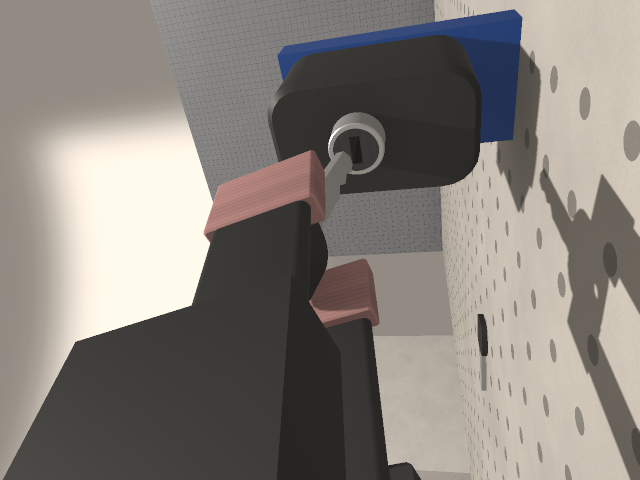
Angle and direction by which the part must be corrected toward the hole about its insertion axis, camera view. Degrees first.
12° clockwise

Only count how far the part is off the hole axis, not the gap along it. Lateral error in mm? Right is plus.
-1.9 mm

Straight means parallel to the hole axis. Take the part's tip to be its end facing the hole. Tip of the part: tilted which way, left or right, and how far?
11° to the right

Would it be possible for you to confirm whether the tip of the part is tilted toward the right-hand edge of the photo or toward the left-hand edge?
It is tilted toward the right-hand edge.
